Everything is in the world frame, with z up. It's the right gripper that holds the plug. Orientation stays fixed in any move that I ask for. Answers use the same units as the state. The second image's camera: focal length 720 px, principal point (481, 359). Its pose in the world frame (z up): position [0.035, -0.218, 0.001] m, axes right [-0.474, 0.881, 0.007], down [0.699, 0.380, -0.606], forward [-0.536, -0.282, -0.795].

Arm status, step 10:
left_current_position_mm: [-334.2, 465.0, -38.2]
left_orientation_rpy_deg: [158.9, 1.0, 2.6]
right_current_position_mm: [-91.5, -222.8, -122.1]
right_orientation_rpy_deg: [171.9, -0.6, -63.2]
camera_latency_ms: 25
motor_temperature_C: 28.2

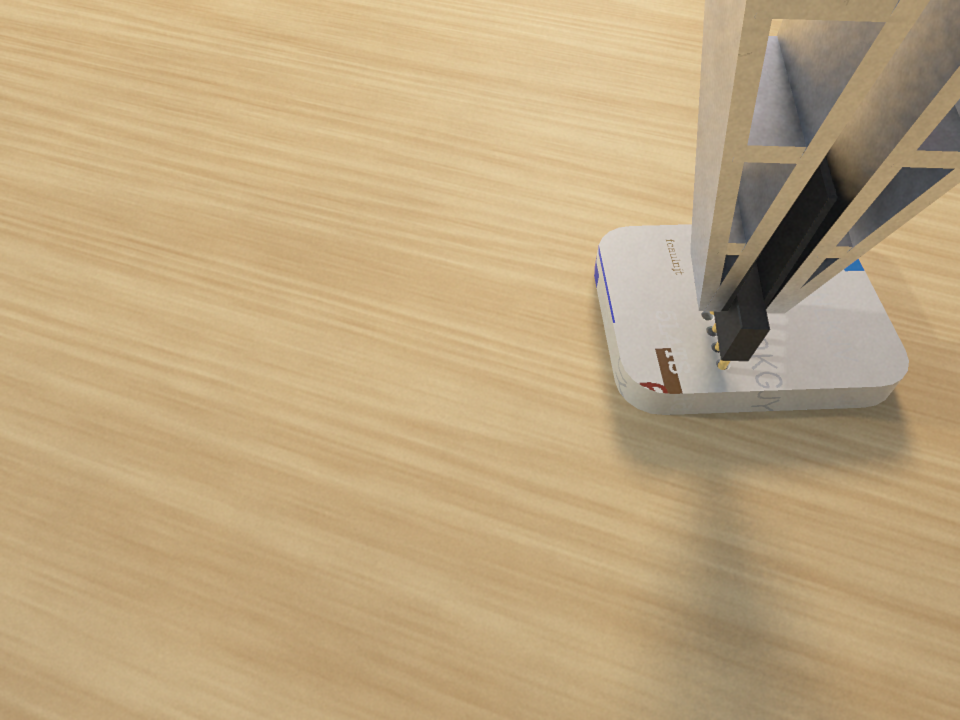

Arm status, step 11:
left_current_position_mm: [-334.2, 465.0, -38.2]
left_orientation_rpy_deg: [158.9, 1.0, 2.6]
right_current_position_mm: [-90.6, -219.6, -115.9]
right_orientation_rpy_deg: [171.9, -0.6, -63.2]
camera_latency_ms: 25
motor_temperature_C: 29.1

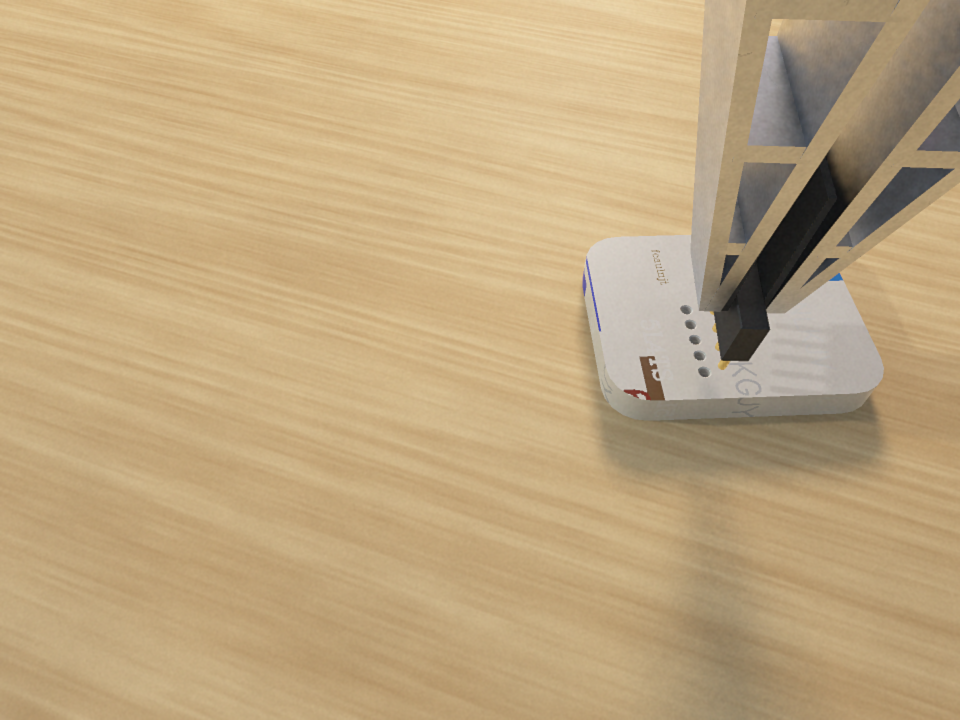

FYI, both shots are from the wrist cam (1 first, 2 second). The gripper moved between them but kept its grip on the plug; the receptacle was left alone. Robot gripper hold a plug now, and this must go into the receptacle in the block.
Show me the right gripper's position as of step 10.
[-91.5, -222.8, -122.1]
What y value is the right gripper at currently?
-219.6
